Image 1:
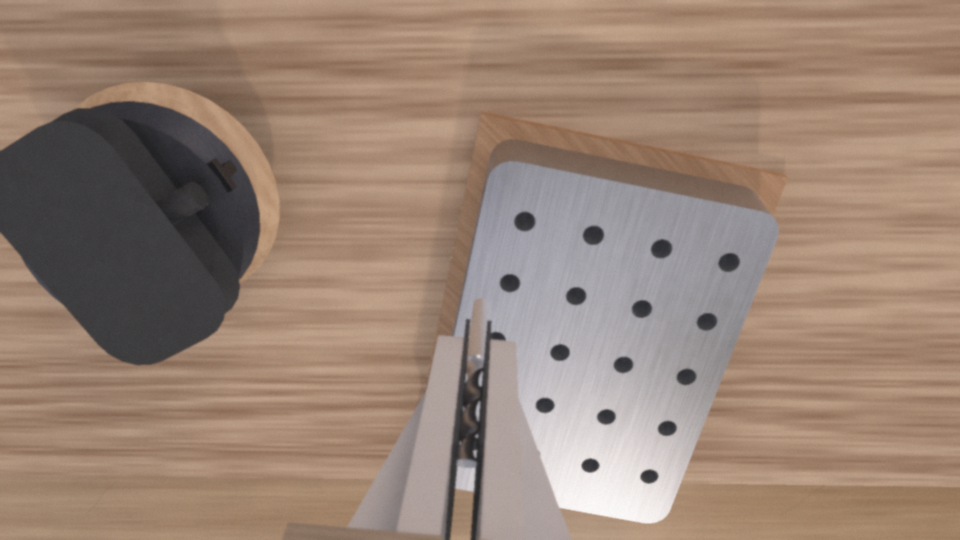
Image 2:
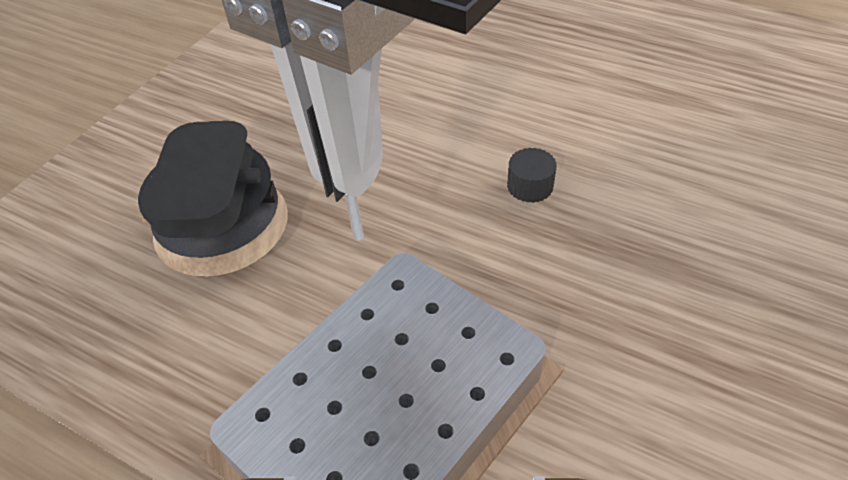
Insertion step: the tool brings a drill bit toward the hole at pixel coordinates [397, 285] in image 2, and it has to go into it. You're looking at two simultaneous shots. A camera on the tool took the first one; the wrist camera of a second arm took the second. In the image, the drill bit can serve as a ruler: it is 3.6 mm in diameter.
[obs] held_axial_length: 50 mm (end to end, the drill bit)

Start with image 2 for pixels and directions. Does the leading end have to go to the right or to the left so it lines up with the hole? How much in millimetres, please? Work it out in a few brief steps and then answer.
Leading end at (358, 237), hole at (397, 285)
Gap along the axis ≈ 29.9 mm
Pushed straight in, it lands at (368, 288)
Its miss has a component of 29.5 px to the left
Scale that way ≈ 2.68 px/mm
Offset = 29.5 / 2.68 = 11.0 mm
Answer: 11.0 mm right
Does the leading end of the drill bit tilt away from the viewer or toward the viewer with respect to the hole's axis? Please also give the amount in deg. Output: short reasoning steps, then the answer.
Leading end at (358, 237)
10 mm back along its center line: (354, 217)
If it were straight, that would be at (355, 217)
The difference has a component of 0.1 px away from the viewer
At about 2.25 px/mm, that's 0.1 / 2.25 = 0.0 mm
Its back end leans asin(0.0 / 10) = 0° that way
Answer: 0°
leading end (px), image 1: (481, 304)
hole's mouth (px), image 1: (524, 221)
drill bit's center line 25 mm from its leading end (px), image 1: (475, 371)
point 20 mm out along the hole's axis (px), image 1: (525, 257)
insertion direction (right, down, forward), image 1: [0.04, -0.44, 0.90]
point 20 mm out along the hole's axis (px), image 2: (393, 251)
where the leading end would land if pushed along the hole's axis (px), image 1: (486, 245)
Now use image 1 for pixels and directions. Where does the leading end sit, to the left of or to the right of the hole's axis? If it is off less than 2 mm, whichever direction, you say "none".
left
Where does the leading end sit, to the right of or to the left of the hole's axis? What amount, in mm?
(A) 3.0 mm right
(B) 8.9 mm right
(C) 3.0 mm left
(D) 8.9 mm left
D
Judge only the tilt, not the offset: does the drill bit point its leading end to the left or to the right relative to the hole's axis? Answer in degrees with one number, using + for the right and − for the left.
+1
